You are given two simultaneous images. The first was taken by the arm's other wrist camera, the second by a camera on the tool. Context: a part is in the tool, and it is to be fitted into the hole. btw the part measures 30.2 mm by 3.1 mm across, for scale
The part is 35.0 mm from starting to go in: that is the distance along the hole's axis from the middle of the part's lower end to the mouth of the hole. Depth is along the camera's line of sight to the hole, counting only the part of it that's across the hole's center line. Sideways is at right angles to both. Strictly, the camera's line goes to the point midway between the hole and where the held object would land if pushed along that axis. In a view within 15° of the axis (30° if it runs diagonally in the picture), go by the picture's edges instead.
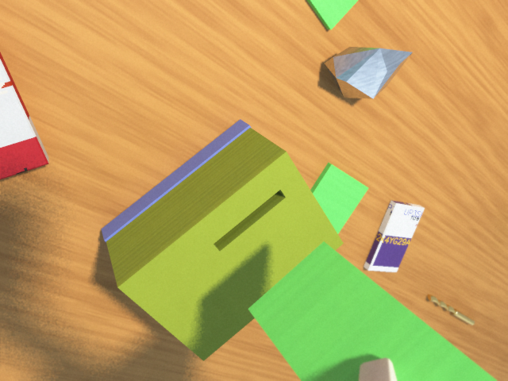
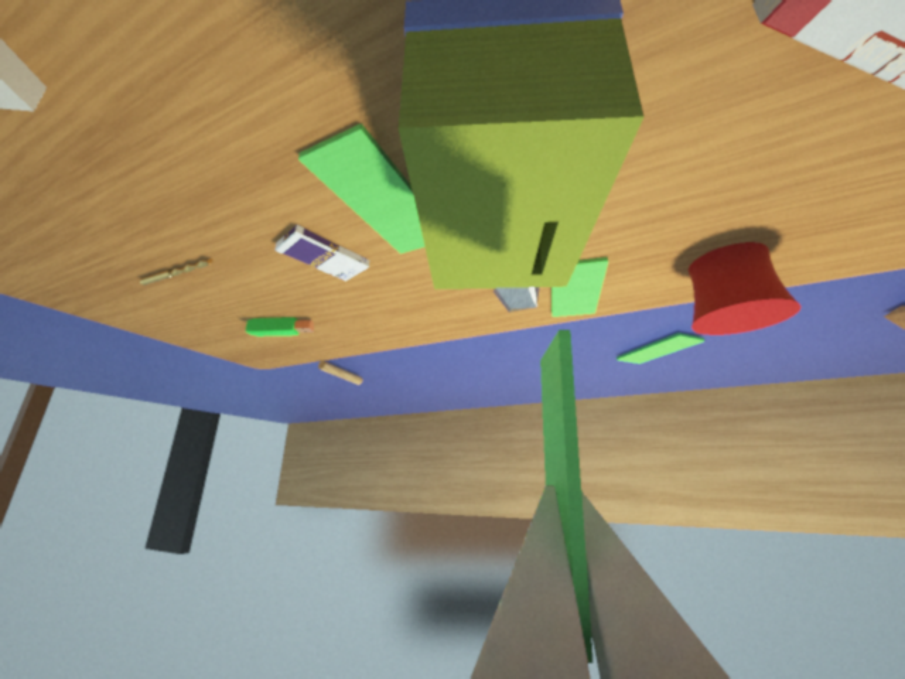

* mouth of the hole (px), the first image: [250, 220]
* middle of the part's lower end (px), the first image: [288, 277]
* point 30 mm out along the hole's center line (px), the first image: [287, 262]
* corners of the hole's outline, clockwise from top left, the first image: [213, 244], [280, 189], [285, 197], [219, 251]
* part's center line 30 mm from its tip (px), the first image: [350, 341]
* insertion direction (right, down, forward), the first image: [-0.40, -0.38, 0.84]
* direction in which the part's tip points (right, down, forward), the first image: [-0.44, -0.37, 0.82]
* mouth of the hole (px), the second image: [543, 251]
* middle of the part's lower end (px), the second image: [553, 346]
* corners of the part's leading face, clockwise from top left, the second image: [558, 329], [570, 329], [549, 359], [540, 359]
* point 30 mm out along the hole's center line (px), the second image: [550, 334]
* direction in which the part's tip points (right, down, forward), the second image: [0.03, -0.95, 0.31]
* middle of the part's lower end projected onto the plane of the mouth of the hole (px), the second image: [544, 246]
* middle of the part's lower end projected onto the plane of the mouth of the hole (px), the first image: [244, 225]
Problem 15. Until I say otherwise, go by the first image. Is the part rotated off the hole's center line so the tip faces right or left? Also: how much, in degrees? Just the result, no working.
left, 3°
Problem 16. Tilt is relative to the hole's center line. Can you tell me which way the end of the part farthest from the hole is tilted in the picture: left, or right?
Right
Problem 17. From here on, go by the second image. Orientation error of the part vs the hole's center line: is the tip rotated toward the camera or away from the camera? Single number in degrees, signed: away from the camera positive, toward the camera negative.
-2
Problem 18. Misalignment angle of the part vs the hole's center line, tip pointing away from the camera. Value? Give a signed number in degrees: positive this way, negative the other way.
-2
